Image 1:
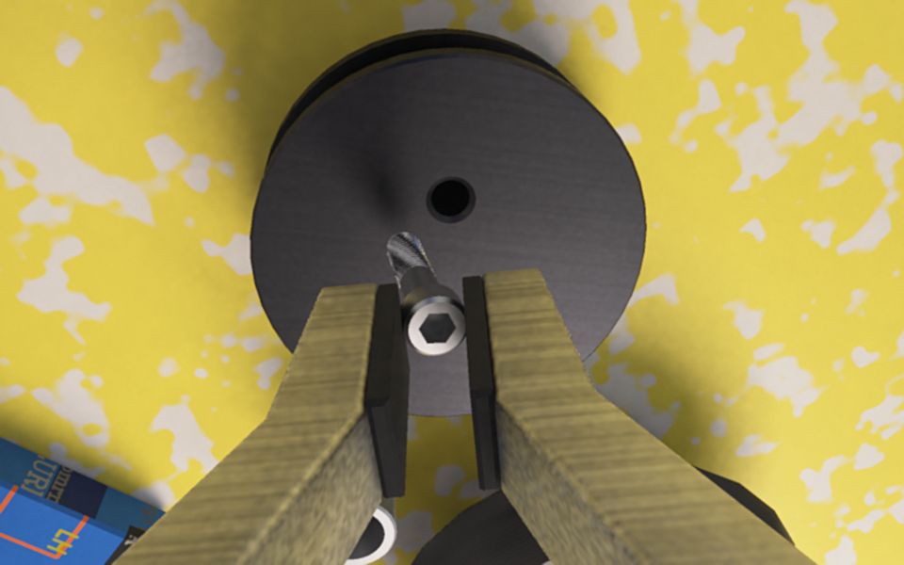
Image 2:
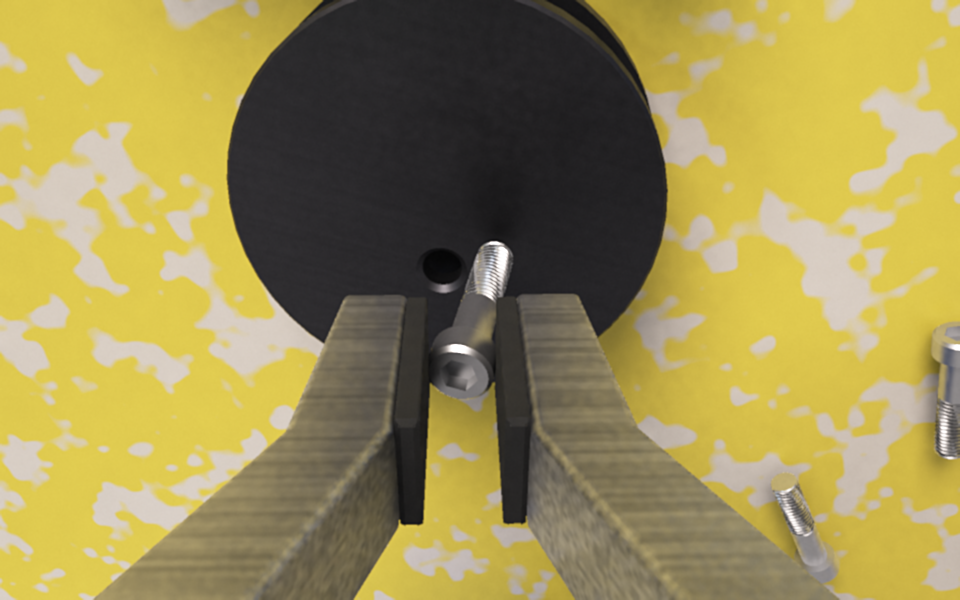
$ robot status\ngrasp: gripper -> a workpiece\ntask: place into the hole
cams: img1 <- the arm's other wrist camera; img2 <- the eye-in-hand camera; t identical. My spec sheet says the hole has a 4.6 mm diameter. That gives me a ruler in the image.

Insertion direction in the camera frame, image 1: [-0.11, -0.46, 0.88]
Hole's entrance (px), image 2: (441, 270)
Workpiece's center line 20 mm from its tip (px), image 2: (459, 372)
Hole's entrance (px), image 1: (450, 200)
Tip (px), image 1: (403, 247)
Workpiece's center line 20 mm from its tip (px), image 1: (436, 326)
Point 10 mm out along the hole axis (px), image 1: (461, 235)
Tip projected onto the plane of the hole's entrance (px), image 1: (401, 236)
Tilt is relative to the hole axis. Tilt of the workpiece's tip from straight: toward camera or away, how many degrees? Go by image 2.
Toward, 3°
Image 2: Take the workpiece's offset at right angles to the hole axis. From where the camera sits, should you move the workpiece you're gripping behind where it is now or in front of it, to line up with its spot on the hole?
Behind
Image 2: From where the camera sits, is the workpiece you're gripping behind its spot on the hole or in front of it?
In front
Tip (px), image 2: (495, 256)
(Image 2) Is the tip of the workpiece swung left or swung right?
It's swung right.
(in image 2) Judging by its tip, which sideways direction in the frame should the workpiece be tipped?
Left
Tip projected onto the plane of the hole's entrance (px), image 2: (497, 243)
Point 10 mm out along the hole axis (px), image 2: (431, 318)
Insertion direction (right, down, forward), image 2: [0.07, -0.53, 0.84]
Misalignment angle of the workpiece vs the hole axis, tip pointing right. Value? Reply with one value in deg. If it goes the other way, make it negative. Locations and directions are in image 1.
-6
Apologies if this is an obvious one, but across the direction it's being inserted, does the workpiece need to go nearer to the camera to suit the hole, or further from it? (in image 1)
nearer
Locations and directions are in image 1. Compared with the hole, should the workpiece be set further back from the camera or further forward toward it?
Further forward
